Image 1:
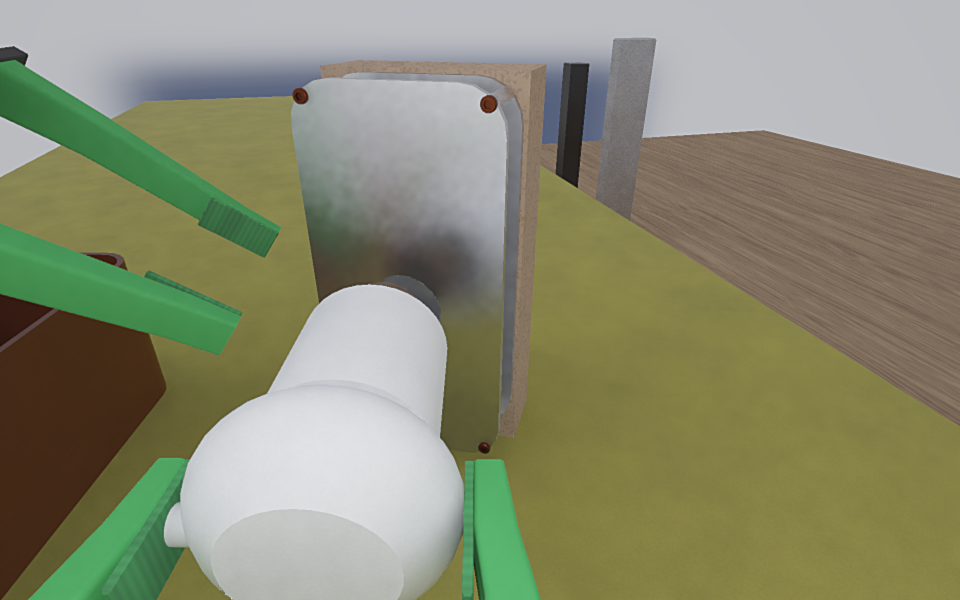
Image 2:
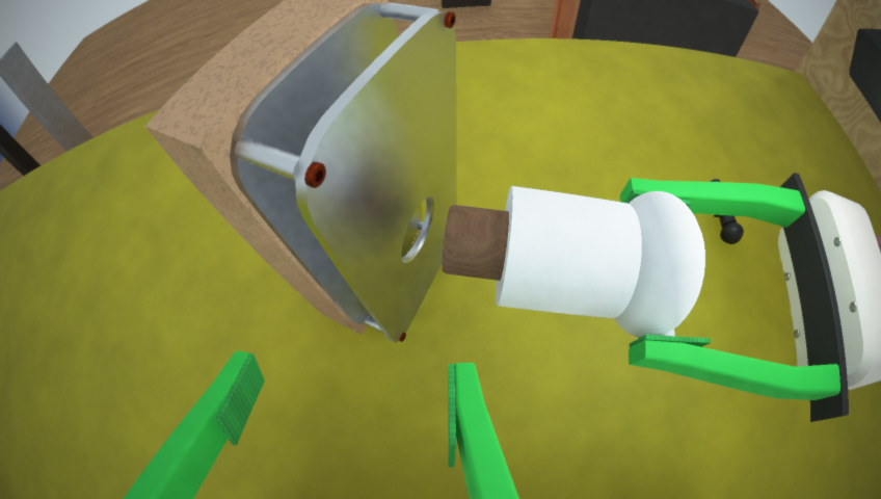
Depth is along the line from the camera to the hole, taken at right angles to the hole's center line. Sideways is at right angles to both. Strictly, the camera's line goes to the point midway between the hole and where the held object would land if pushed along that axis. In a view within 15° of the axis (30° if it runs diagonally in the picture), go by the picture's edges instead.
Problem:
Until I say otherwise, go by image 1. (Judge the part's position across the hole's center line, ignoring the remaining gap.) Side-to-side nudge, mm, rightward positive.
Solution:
4 mm
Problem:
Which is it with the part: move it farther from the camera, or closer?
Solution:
Move it farther from the camera, 3 mm.
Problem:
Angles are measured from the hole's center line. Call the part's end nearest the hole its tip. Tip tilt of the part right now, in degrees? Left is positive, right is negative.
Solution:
+13°
